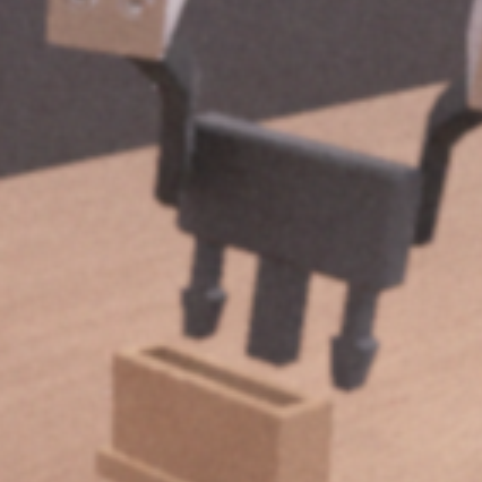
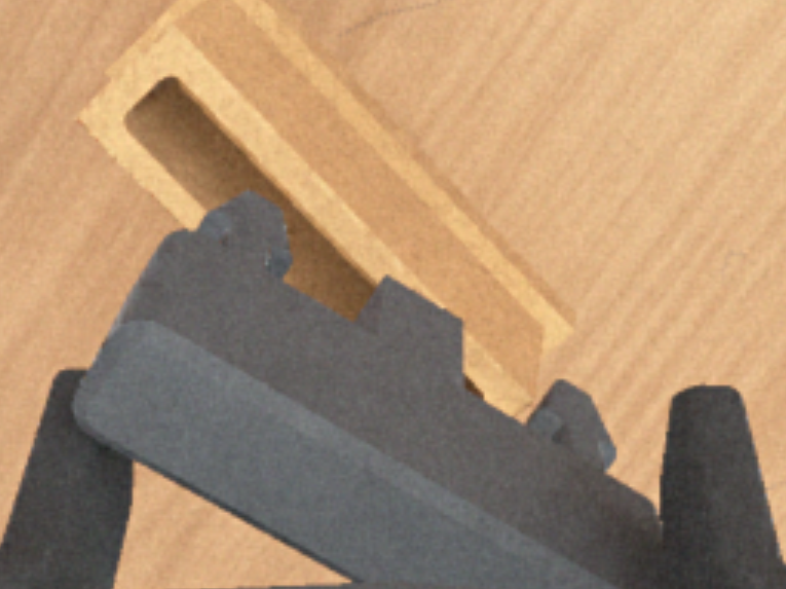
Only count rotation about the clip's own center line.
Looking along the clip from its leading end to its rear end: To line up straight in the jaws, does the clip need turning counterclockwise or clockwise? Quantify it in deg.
Clockwise, 30.7°
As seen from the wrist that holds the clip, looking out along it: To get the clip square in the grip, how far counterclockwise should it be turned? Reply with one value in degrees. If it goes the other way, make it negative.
30.7
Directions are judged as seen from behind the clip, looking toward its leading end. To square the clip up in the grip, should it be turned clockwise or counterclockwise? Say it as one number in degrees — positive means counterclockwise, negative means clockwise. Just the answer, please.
30.7
